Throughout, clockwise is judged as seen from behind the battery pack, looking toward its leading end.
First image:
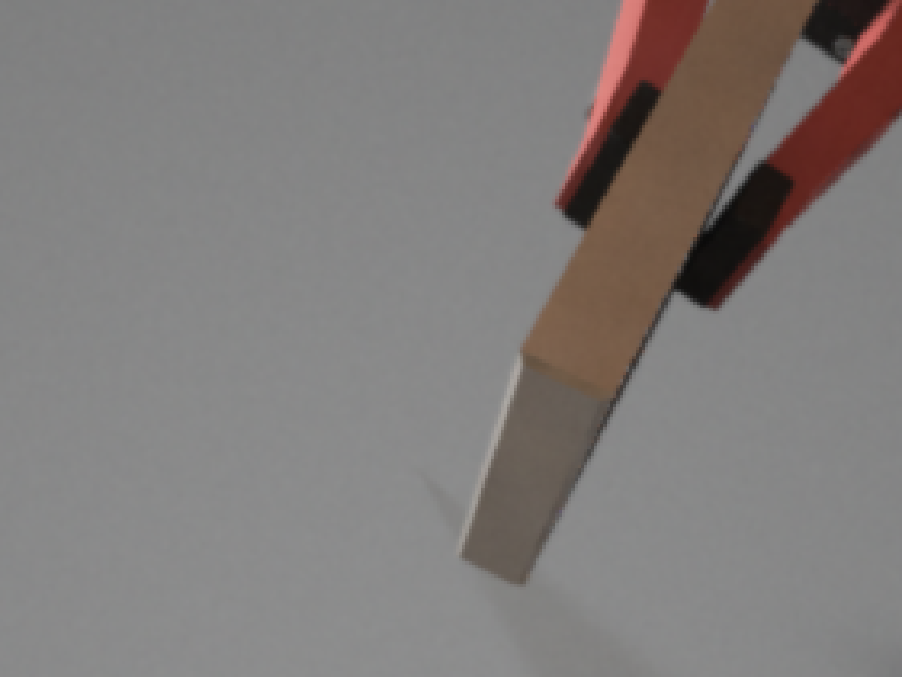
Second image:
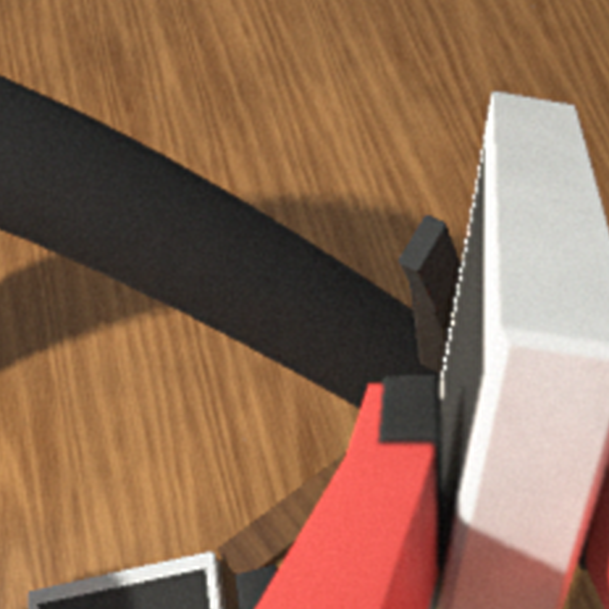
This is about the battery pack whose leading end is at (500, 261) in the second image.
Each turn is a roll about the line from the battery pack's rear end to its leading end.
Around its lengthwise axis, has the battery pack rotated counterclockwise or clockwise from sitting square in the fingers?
clockwise
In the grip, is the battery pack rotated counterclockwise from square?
no
